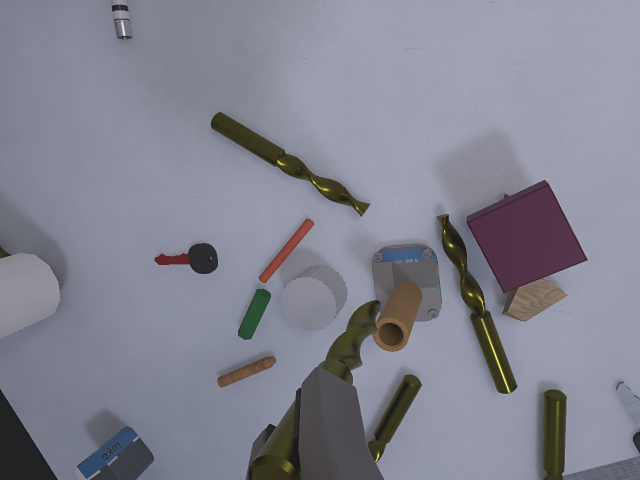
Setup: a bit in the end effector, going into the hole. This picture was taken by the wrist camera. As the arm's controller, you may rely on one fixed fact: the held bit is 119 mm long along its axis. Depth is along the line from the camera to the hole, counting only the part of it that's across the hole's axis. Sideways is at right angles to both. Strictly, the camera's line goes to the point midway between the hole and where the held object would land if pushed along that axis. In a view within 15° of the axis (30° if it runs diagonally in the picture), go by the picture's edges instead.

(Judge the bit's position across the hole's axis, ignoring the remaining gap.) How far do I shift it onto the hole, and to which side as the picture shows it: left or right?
13 mm to the right
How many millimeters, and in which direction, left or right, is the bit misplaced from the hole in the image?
13 mm, left
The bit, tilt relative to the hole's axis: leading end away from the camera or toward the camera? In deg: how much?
away, 4°
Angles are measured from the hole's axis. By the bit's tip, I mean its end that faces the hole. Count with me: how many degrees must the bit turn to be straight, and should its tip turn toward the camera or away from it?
4 degrees, toward the camera.
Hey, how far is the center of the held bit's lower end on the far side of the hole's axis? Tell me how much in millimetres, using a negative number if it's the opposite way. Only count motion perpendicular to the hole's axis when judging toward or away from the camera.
-23
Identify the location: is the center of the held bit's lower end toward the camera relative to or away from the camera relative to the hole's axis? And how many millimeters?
toward, 23 mm
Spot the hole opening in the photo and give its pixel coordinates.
(390, 335)
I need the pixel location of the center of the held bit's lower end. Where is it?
(371, 311)
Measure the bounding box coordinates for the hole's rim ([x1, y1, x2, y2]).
[377, 323, 402, 346]
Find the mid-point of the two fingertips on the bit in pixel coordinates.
(303, 417)
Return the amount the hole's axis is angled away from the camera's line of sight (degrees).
27°
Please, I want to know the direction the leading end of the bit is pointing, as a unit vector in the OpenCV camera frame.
[0.28, -0.18, 0.94]
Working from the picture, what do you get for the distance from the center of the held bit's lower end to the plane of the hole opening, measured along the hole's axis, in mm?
34 mm
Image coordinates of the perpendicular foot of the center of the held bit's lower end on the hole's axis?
(377, 365)
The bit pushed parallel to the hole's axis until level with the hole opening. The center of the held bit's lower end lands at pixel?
(385, 287)
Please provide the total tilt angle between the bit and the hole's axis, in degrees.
4°
